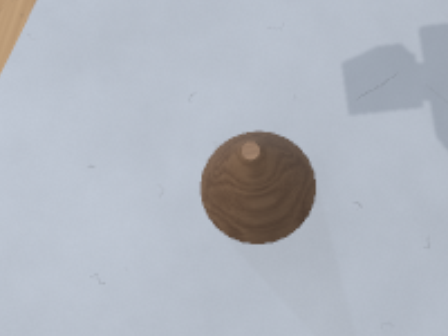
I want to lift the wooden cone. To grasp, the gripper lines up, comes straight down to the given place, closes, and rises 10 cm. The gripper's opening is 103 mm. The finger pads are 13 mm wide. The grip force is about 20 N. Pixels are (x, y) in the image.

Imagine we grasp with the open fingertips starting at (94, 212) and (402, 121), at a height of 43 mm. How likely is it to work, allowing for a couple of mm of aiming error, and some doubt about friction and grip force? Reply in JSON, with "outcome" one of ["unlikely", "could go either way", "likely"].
{"outcome": "likely"}
